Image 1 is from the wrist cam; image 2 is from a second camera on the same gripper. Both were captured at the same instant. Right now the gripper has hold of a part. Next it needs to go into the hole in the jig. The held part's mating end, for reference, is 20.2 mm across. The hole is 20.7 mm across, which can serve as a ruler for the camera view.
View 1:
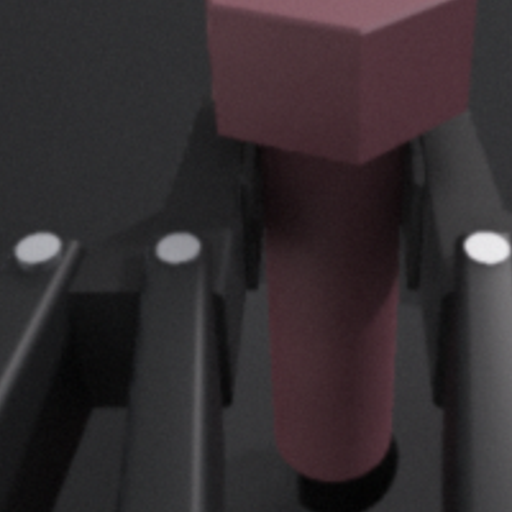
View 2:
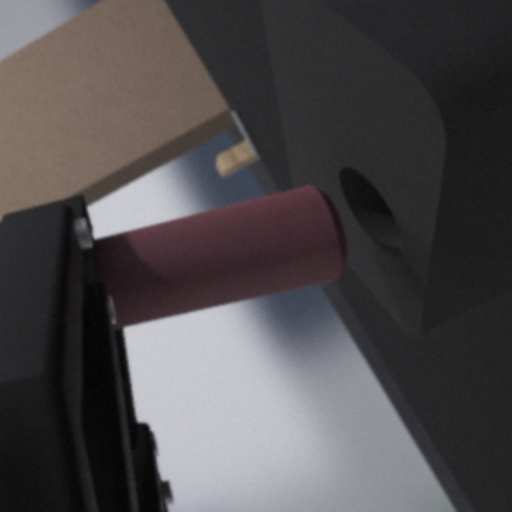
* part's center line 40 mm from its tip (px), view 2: (142, 275)
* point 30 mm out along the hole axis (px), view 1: (304, 367)
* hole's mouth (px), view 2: (369, 211)
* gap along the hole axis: 8.3 mm
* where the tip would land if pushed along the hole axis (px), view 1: (342, 460)
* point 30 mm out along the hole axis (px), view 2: (237, 279)
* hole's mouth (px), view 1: (342, 460)
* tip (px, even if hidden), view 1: (332, 436)
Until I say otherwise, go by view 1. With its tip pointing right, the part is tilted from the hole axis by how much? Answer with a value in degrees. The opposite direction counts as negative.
-14
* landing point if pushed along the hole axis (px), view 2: (369, 210)
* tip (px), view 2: (331, 230)
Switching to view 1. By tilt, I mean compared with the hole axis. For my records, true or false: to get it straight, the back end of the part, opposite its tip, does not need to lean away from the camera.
True
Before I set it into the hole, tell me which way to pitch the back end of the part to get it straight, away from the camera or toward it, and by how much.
Toward the camera by 4°
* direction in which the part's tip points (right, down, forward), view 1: [0.00, 0.86, 0.51]
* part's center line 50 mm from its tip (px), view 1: (332, 212)
